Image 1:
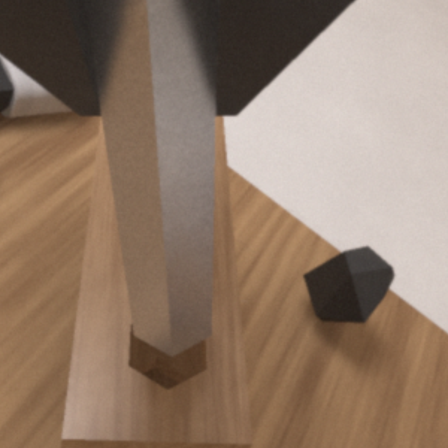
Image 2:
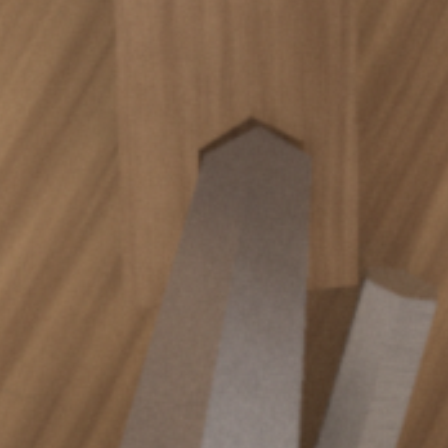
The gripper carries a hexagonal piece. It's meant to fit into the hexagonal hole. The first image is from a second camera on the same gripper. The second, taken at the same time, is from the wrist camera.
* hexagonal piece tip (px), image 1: [173, 314]
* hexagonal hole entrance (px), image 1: [168, 346]
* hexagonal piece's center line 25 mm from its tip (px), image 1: [169, 245]
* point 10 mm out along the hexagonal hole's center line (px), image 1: [173, 322]
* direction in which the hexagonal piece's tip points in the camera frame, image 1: [0.00, 0.73, 0.68]
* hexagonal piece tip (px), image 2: [257, 185]
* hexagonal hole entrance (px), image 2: [251, 175]
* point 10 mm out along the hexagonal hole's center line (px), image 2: [257, 201]
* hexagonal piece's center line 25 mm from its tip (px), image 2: [244, 268]
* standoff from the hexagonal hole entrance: 9.3 mm
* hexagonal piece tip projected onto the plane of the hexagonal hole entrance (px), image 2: [252, 162]
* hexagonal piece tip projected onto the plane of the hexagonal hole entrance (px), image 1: [168, 337]
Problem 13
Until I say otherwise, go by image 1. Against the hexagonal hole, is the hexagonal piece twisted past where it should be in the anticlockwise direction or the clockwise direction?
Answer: clockwise
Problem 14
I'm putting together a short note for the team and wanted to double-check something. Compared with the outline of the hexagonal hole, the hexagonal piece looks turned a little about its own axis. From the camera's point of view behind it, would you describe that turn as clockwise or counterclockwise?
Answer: Clockwise
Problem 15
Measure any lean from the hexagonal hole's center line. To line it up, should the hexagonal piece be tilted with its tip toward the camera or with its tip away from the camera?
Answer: Tilt it 4° with its tip toward the camera.
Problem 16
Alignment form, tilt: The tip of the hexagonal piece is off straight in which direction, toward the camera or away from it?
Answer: The tip is off straight by 4° away from the camera.
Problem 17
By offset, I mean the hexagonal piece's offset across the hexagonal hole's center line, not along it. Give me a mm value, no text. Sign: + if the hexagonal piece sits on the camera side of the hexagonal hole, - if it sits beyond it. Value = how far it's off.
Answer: -2.1
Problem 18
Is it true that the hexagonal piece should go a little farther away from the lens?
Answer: No
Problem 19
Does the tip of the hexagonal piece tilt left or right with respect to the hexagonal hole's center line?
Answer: right
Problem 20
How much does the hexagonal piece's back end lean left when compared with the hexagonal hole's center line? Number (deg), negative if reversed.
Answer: 9
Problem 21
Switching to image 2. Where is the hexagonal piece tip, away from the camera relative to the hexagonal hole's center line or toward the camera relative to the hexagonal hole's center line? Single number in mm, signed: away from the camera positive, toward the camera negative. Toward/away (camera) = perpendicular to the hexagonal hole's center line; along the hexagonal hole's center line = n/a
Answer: -2.1
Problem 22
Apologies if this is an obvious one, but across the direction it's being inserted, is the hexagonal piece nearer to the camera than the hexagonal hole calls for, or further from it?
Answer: nearer
